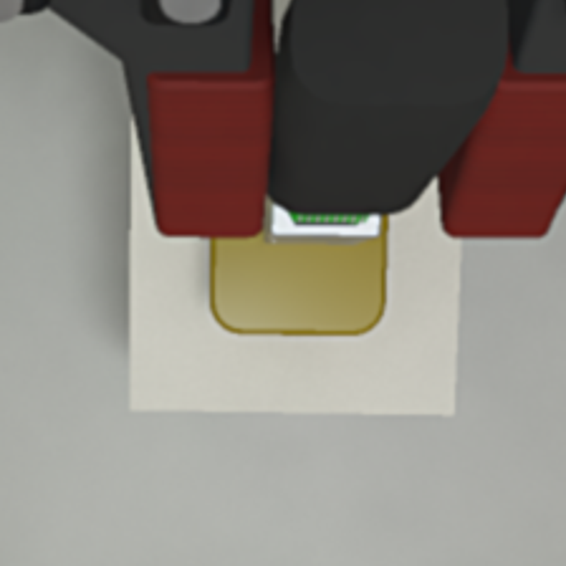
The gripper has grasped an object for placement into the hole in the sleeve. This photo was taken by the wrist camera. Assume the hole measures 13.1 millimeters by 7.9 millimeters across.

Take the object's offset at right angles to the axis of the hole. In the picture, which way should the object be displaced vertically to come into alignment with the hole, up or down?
Up
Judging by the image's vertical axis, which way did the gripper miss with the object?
Down
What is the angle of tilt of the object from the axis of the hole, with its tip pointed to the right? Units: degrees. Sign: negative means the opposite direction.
-0.7
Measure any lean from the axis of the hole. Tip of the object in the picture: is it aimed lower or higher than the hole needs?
lower
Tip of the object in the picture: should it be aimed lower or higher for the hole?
higher
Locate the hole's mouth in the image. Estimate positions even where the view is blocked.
(326, 199)
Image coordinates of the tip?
(329, 193)
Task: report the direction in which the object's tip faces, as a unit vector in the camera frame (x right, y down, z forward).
[0.01, 0.02, 1.00]
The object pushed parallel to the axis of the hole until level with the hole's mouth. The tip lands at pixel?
(311, 209)
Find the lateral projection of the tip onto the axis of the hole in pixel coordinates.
(347, 180)
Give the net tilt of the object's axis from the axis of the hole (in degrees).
8.6
